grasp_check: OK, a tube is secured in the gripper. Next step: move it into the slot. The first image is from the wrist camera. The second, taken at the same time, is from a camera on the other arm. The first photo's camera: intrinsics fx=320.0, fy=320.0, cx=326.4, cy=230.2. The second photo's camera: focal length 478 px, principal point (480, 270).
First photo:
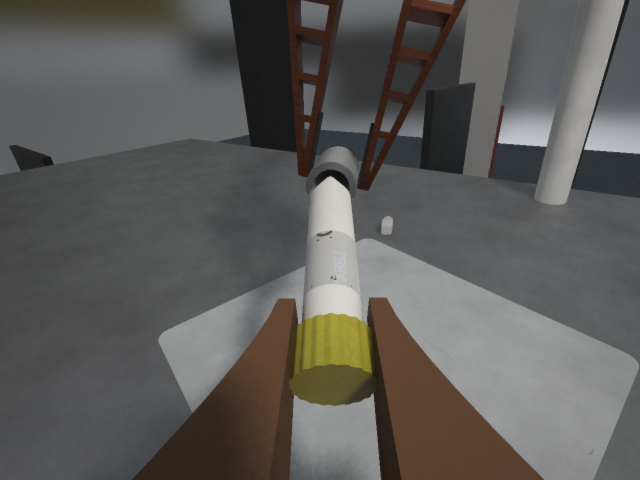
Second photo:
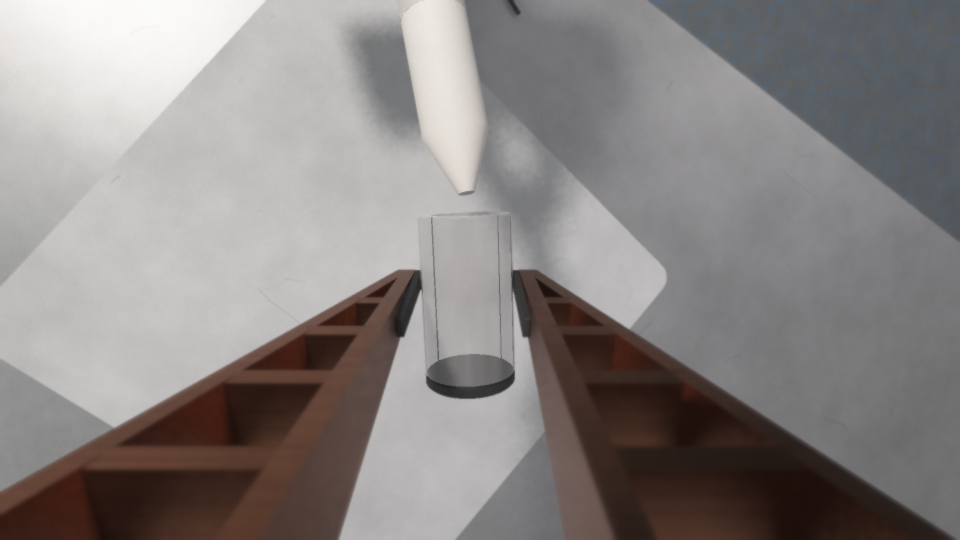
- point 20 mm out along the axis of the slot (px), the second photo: (461, 133)
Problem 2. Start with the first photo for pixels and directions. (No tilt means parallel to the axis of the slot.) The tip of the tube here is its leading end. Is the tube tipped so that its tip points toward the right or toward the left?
Its tip points toward the left.
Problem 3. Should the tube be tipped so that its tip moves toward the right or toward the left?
Its tip should move toward the right.
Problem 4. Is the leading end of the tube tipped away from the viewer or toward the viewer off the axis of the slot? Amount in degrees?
toward, 13°
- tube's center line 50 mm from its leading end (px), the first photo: (331, 259)
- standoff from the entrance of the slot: 5.4 mm
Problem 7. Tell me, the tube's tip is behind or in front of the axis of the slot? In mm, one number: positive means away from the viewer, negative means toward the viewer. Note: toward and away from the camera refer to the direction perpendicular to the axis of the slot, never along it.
-4.6
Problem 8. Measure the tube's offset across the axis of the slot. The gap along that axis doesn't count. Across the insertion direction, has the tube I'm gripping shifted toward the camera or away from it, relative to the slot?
It has shifted toward the camera.
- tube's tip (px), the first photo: (330, 180)
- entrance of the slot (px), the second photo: (464, 214)
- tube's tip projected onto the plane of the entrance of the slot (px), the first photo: (331, 177)
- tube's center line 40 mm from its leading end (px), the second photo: (437, 39)
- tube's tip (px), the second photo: (466, 193)
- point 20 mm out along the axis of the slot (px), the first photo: (326, 201)
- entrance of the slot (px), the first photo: (331, 187)
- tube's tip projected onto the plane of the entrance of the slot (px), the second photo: (467, 215)
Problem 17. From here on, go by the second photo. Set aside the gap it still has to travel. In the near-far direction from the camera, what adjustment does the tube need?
Move it farther from the camera.
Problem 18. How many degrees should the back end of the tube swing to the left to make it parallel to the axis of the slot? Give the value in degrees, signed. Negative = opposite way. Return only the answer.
-8
